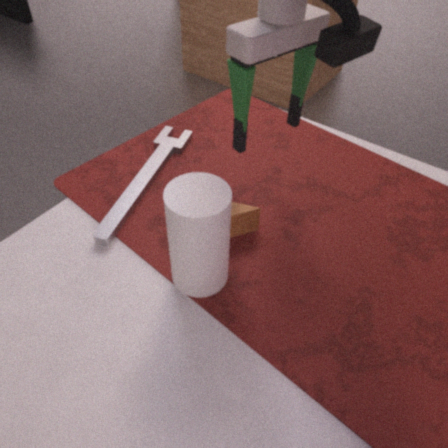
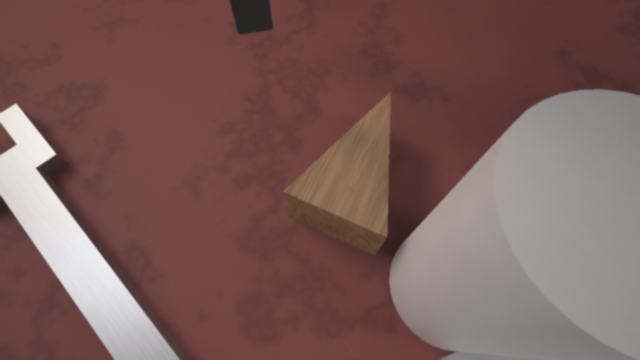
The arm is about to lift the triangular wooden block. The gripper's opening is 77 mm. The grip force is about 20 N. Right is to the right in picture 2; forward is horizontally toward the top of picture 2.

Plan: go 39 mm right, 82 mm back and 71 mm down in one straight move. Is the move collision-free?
No.
